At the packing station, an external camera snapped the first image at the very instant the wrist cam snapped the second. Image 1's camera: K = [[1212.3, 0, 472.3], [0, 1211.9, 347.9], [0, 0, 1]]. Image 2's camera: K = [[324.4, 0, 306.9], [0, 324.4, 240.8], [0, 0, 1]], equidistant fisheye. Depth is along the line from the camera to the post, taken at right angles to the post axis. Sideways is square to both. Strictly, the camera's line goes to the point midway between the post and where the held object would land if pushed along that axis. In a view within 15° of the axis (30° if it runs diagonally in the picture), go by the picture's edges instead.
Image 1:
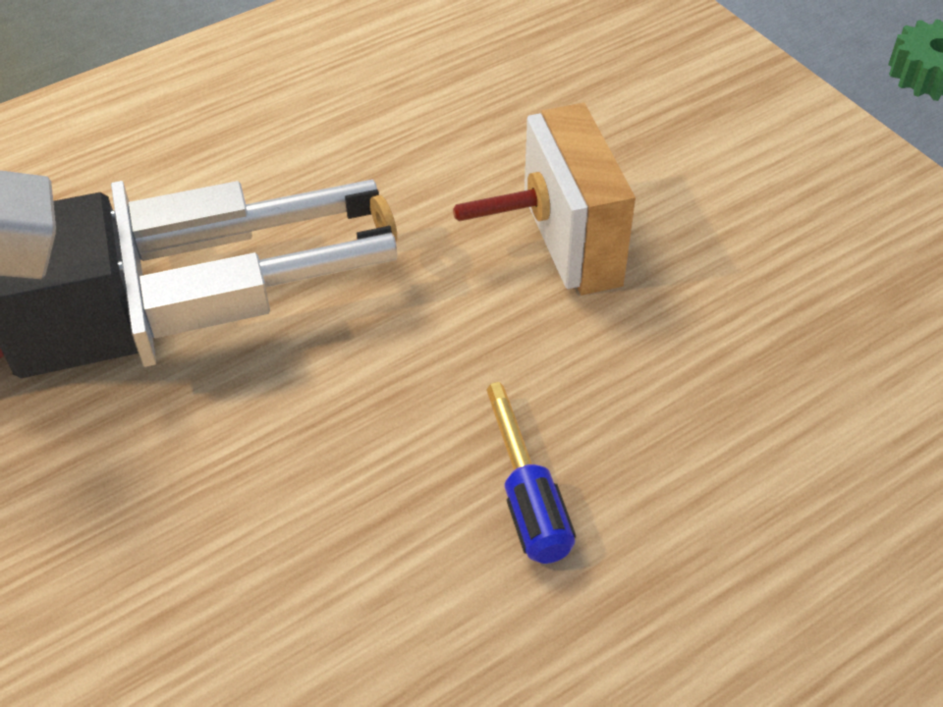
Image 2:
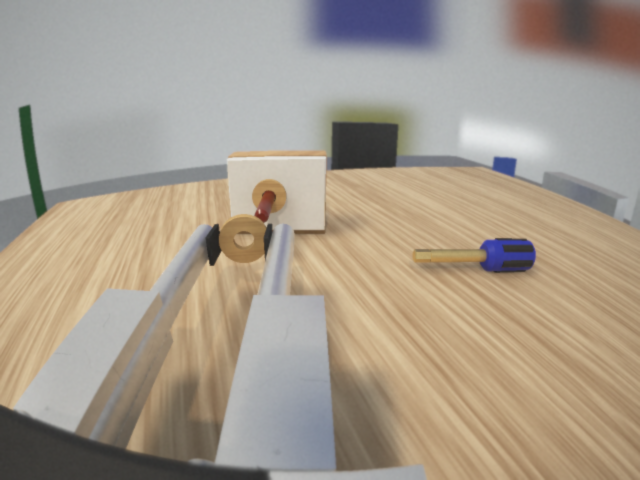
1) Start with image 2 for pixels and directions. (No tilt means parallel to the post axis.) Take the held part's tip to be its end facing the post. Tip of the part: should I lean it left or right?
Right.
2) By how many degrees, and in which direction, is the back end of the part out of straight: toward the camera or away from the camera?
3.9°, toward the camera
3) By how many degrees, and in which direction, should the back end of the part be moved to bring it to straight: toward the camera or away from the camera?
3.9°, away from the camera
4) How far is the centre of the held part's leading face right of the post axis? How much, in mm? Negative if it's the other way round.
-4
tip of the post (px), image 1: (454, 213)
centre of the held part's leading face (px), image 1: (387, 218)
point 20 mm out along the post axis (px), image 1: (414, 221)
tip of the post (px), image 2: (261, 217)
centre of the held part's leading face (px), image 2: (244, 237)
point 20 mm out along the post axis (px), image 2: (256, 230)
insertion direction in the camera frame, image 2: [0.00, -0.41, 0.91]
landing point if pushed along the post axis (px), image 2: (254, 215)
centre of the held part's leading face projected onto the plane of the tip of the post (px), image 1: (451, 205)
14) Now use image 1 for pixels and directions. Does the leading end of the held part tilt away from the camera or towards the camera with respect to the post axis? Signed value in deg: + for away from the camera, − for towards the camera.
+6.6
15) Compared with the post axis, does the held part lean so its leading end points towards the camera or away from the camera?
away
